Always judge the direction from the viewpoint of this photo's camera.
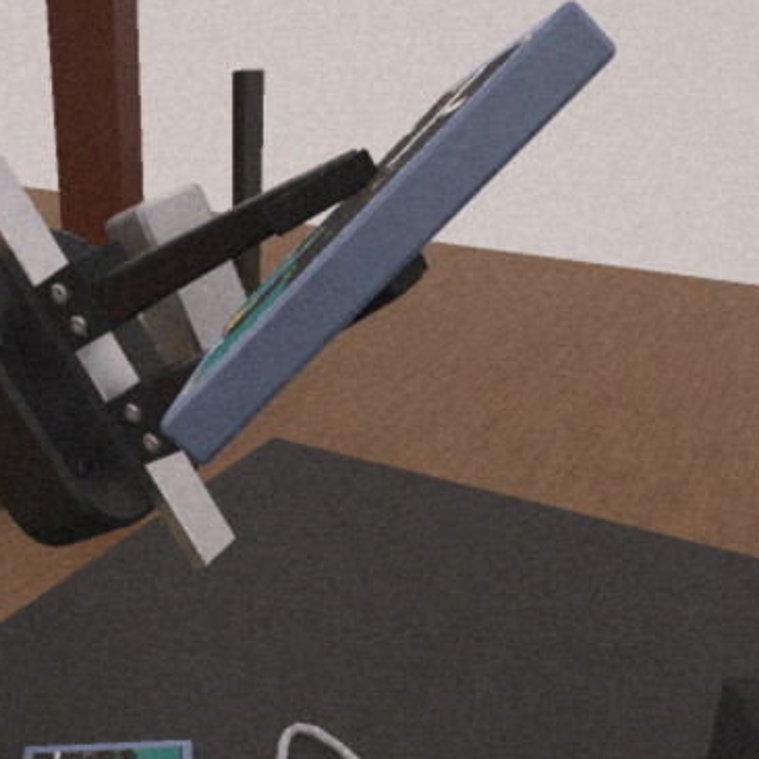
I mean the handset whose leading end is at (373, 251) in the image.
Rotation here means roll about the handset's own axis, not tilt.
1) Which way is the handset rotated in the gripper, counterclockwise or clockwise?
counterclockwise
